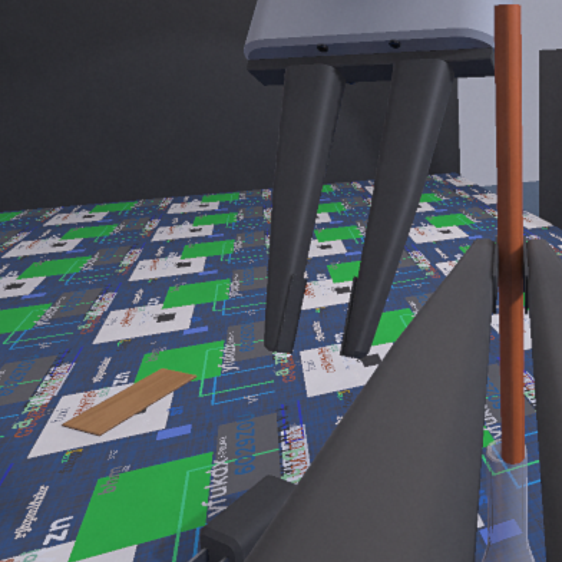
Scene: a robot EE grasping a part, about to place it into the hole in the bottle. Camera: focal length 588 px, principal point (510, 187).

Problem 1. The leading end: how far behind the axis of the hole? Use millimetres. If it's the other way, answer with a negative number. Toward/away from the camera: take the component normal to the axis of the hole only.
-5

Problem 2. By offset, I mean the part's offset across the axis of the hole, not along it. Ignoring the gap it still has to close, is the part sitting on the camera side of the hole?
Yes

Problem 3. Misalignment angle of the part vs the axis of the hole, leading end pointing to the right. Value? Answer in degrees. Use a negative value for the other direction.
0.1
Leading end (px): (513, 456)
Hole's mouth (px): (506, 449)
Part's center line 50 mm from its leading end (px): (511, 301)
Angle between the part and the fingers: 91.4°
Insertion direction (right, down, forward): [0.01, 0.98, 0.21]
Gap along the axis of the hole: 1 mm
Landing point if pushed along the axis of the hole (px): (513, 459)
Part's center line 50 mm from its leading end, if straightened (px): (511, 301)
